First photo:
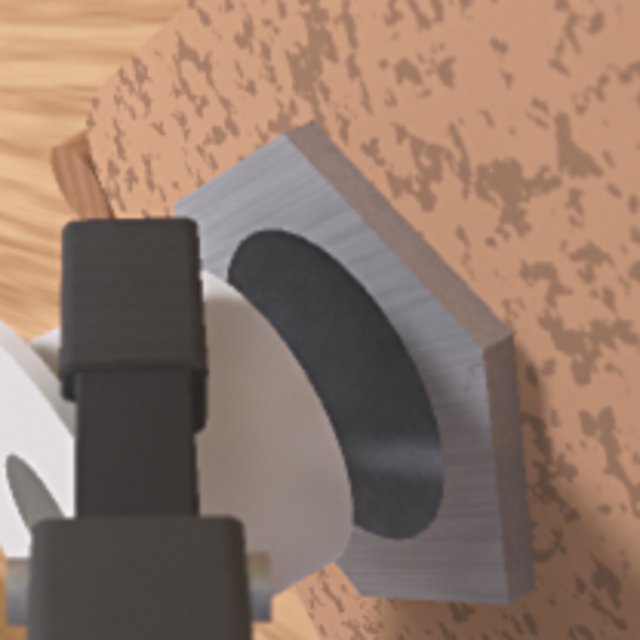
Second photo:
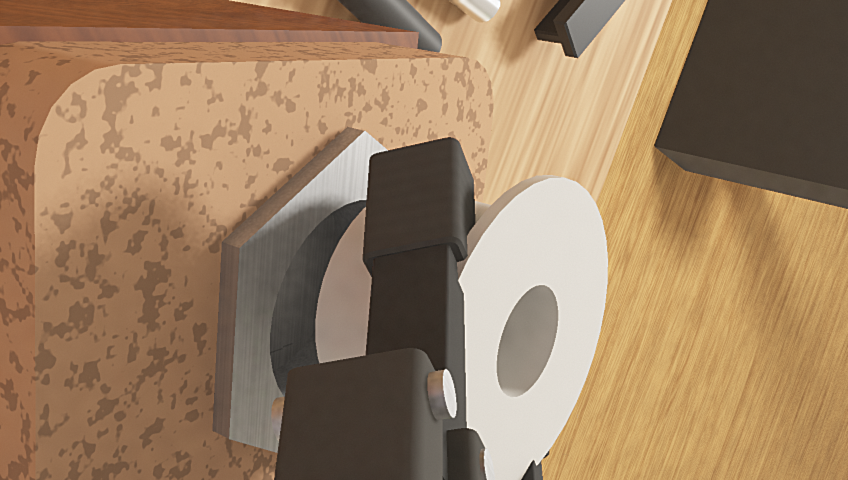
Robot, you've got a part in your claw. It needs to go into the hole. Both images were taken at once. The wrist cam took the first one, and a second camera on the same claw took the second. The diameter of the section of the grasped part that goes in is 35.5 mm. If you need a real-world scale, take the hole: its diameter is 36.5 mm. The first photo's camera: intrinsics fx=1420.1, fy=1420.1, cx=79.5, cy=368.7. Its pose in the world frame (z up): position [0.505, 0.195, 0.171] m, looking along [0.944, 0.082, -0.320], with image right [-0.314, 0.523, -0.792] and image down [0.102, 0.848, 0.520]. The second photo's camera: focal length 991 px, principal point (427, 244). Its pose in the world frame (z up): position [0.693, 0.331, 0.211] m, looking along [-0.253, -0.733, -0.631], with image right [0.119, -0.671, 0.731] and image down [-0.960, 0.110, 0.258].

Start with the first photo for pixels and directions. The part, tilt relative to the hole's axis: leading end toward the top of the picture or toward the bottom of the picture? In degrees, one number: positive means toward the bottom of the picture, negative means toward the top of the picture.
-1

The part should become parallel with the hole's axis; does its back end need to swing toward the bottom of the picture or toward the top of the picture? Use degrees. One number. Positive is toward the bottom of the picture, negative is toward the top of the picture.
-1

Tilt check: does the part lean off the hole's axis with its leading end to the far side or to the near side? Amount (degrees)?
1 degree to the near side

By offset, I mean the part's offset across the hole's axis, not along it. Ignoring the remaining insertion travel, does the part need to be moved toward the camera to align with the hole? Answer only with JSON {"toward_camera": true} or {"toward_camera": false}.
{"toward_camera": true}

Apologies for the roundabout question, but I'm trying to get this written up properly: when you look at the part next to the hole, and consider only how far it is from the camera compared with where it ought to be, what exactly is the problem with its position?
It's too far from the camera

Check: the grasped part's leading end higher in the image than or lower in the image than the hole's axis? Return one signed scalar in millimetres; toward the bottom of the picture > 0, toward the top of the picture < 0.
-1.1
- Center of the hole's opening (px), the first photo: (326, 387)
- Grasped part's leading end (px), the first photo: (246, 417)
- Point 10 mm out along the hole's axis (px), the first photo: (250, 427)
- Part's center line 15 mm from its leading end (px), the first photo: (130, 481)
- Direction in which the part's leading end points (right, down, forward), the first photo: [0.85, -0.43, 0.31]
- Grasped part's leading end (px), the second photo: (392, 295)
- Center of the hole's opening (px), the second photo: (349, 308)
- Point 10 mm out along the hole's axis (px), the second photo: (397, 325)
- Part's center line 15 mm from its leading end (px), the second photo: (470, 321)
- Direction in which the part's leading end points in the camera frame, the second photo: [-0.80, -0.23, 0.56]
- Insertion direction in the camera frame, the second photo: [-0.80, -0.24, 0.54]
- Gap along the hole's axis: 8.0 mm
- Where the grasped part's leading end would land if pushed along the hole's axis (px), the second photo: (354, 282)
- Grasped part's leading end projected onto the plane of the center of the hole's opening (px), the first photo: (305, 386)
